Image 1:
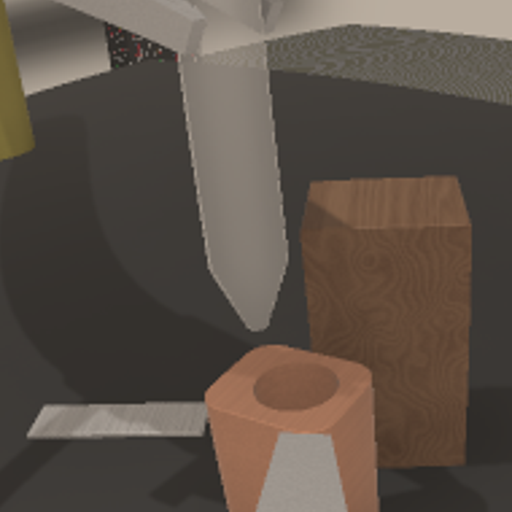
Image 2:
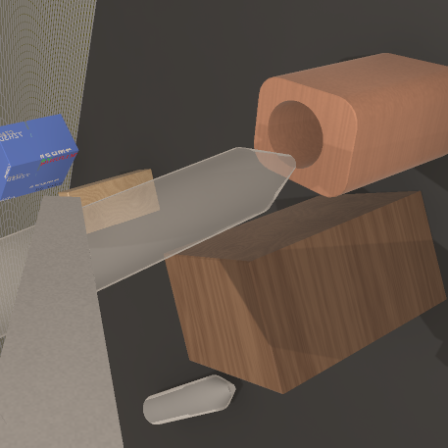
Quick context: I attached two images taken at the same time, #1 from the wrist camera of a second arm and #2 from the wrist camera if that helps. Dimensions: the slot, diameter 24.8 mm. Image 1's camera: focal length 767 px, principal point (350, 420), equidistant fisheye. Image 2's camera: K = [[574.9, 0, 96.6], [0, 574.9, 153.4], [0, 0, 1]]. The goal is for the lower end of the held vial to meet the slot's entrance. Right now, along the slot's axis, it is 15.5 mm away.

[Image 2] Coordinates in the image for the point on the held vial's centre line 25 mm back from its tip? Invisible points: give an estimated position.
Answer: (234, 186)
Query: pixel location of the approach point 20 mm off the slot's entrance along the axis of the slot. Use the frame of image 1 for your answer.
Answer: (288, 324)
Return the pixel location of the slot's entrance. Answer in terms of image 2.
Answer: (294, 134)
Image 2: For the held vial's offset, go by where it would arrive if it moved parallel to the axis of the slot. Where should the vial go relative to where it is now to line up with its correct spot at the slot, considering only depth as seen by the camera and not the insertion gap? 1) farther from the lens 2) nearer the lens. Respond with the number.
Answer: 1
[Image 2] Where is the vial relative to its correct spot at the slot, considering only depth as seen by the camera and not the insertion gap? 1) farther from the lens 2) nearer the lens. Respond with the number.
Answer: 2
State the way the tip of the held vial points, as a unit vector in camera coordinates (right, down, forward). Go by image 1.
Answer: [0.07, 0.84, 0.54]
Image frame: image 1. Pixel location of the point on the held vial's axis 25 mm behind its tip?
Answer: (246, 244)
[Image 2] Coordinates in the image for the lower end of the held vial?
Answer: (289, 162)
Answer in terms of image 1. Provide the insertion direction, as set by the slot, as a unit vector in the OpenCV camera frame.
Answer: [0.06, 0.80, 0.60]
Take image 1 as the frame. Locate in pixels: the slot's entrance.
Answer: (295, 385)
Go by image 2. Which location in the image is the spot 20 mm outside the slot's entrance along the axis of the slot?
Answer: (252, 146)
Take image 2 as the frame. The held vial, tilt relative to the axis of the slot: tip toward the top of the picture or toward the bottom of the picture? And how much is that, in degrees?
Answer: 4 degrees up
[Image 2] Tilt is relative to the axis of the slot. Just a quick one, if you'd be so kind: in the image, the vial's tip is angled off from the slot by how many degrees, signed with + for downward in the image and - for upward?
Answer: -4°
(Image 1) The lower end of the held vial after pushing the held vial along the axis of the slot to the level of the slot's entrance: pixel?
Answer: (264, 372)
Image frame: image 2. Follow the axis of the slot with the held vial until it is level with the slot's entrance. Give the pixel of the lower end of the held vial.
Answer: (321, 152)
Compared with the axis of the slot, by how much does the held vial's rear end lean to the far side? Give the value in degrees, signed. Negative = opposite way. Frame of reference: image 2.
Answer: -1
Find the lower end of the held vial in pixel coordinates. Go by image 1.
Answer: (257, 327)
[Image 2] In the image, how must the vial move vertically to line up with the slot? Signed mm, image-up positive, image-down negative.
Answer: +8.6 mm
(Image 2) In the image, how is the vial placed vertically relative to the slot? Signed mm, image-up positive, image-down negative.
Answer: -8.6 mm
